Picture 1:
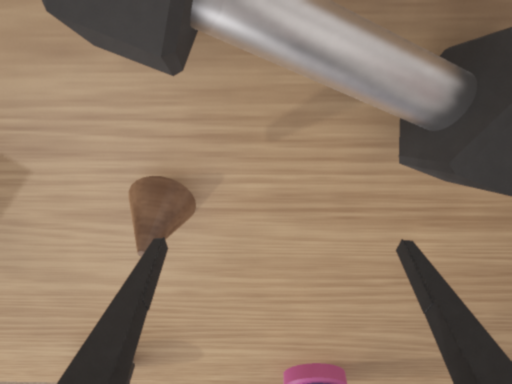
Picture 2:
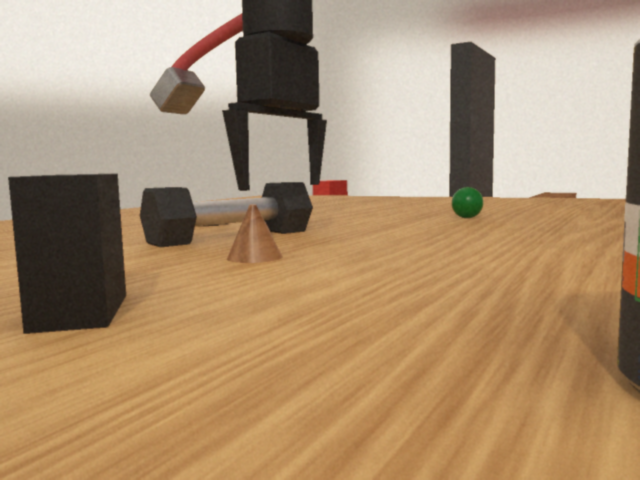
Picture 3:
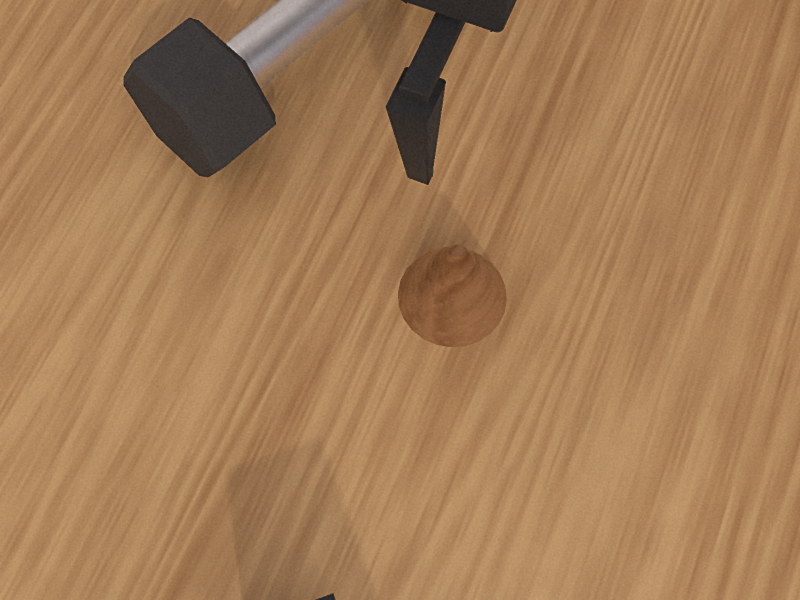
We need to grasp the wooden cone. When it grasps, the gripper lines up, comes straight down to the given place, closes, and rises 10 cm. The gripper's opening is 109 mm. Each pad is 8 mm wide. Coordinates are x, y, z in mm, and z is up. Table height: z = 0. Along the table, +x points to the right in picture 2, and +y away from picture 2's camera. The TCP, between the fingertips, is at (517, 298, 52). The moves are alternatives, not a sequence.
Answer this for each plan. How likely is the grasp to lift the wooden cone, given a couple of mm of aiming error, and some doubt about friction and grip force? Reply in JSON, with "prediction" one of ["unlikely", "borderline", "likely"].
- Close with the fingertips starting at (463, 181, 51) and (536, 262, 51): {"prediction": "unlikely"}
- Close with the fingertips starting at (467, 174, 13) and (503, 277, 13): {"prediction": "unlikely"}
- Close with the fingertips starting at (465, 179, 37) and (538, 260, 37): {"prediction": "borderline"}
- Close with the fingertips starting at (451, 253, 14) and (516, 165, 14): {"prediction": "unlikely"}
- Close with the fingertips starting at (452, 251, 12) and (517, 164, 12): {"prediction": "unlikely"}
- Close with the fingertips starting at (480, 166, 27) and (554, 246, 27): {"prediction": "unlikely"}
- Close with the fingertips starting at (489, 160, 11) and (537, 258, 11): {"prediction": "unlikely"}
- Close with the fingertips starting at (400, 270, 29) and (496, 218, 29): {"prediction": "unlikely"}
